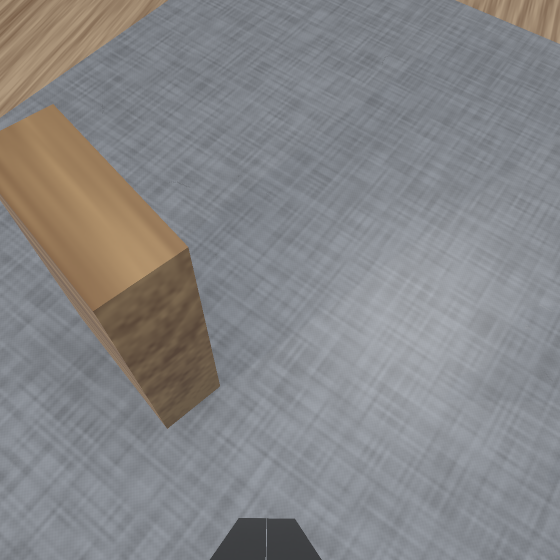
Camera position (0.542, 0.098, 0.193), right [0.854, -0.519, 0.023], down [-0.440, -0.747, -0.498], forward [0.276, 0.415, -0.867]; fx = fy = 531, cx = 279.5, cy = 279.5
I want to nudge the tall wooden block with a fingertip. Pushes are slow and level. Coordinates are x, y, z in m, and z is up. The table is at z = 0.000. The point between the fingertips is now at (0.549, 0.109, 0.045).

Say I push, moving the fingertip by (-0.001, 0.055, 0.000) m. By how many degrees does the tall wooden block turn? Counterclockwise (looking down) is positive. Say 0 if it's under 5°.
0

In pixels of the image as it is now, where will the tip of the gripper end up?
(170, 352)
